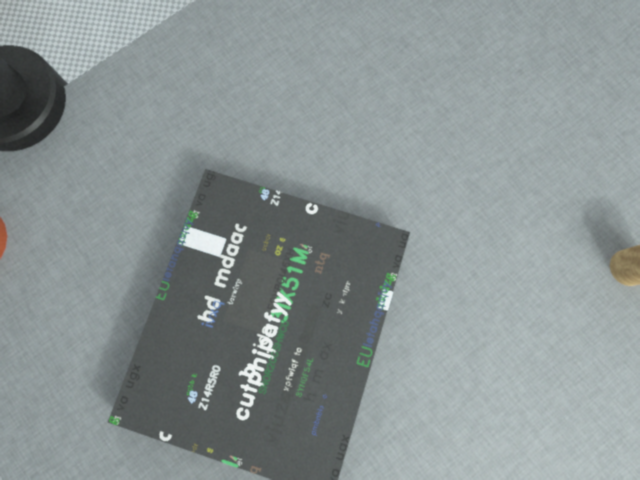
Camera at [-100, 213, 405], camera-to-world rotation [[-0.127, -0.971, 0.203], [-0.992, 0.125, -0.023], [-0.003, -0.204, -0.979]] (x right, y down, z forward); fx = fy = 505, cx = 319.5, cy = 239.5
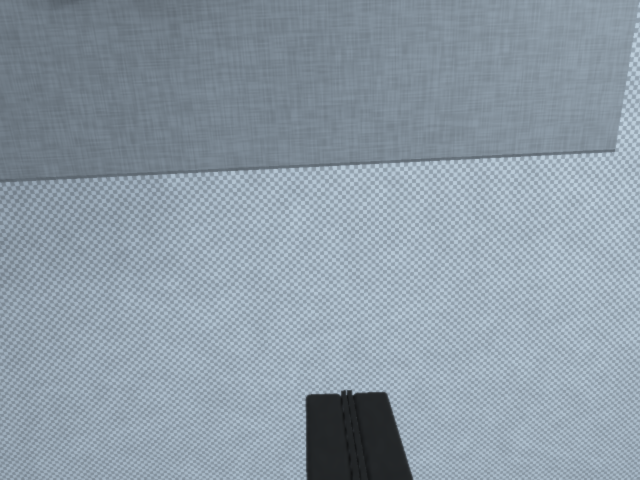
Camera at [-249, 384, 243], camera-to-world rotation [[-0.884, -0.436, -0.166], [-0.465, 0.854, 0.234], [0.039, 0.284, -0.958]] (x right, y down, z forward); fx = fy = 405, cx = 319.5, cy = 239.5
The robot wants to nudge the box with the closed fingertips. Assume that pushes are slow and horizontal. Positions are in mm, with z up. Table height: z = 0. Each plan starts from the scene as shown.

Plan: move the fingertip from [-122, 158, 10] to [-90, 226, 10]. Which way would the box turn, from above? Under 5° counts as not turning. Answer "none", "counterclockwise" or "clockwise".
none

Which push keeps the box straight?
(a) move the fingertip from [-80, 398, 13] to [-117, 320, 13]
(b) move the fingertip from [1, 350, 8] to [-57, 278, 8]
(b)

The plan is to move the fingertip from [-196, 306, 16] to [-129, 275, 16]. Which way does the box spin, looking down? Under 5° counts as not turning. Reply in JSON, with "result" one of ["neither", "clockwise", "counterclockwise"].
{"result": "neither"}

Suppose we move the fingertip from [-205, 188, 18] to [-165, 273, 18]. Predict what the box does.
It slides, and turns clockwise by about 25° (seen from above).

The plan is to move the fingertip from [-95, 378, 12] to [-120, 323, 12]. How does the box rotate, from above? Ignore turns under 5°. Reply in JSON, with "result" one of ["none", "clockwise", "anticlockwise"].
{"result": "anticlockwise"}

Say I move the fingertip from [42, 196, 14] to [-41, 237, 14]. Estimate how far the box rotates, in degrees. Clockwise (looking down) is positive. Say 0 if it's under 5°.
0

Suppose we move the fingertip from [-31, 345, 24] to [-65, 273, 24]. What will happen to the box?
It slides along with almost no turn.
